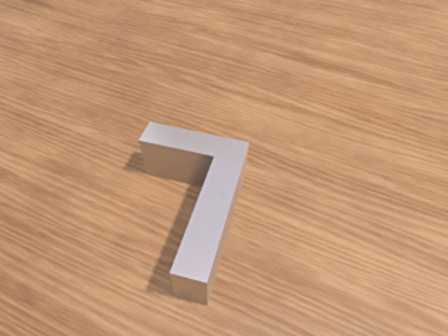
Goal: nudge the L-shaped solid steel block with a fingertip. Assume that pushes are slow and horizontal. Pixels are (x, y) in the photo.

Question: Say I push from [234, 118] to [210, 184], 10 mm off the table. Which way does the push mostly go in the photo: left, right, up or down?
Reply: down

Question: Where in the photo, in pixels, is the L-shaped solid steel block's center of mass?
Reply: [203, 192]

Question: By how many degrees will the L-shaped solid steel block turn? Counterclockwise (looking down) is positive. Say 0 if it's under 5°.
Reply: 0
